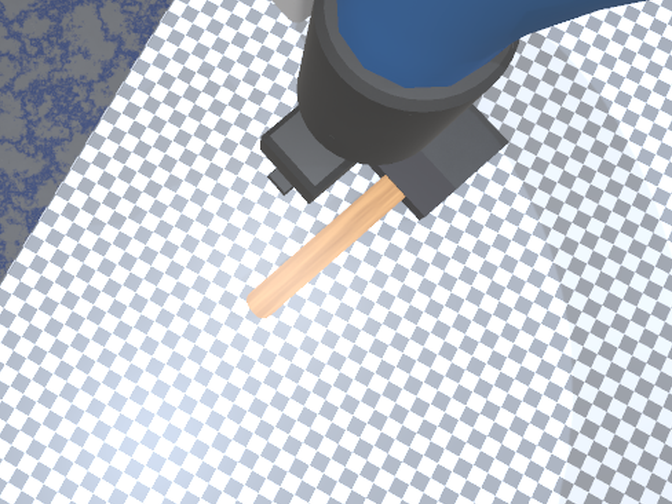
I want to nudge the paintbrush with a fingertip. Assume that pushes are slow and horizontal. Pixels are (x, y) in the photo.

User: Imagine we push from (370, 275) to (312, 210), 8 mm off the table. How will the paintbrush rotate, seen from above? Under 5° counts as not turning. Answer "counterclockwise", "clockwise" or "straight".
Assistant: clockwise
